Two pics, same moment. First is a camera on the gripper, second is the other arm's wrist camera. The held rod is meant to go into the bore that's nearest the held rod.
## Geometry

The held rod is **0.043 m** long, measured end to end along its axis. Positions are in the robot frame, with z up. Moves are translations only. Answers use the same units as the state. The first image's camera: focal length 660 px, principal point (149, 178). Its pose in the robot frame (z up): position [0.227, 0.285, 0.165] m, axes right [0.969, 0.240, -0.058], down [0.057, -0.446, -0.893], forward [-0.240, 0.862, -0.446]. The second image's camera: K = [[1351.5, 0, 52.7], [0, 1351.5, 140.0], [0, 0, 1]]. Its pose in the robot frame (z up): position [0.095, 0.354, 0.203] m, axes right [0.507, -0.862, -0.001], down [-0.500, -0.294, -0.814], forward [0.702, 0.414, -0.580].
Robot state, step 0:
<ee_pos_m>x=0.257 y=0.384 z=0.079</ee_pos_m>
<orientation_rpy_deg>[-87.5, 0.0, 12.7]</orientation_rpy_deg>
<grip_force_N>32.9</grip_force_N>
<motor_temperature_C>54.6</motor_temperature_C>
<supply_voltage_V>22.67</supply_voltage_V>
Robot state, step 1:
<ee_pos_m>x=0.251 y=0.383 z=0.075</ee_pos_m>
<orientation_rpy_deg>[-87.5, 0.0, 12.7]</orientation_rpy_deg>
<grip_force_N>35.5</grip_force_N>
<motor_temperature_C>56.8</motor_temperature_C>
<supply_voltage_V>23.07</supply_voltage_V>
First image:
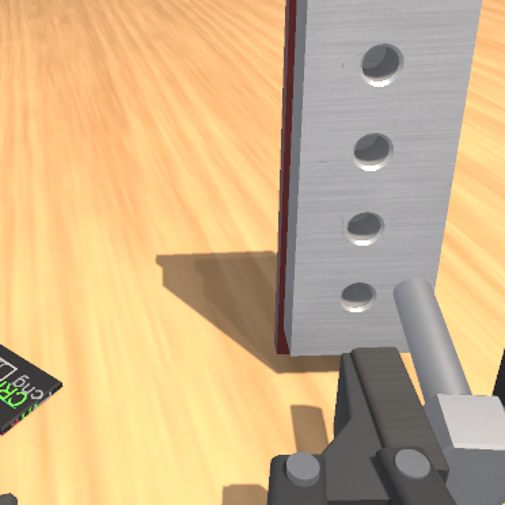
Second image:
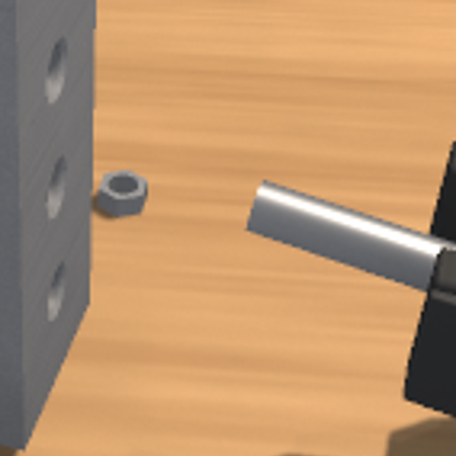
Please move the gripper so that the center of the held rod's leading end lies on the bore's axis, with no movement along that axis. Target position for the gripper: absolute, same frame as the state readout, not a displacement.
x=0.249 y=0.383 z=0.072

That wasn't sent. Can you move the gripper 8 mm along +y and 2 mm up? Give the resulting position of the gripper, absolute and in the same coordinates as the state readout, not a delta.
x=0.251 y=0.391 z=0.077

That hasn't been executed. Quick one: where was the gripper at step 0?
x=0.257 y=0.384 z=0.079

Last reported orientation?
[-87.5, 0.0, 12.7]
